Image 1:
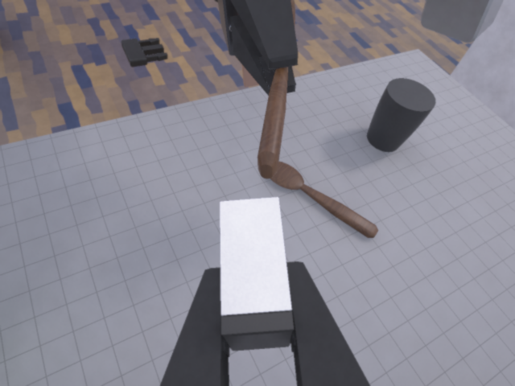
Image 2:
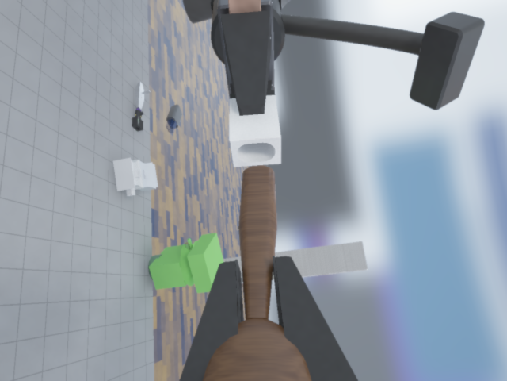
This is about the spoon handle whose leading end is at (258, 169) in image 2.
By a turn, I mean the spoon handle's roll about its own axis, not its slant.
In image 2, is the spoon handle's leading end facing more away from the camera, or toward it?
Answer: away
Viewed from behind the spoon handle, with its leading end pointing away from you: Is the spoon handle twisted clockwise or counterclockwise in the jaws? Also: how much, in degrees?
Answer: clockwise, 1°
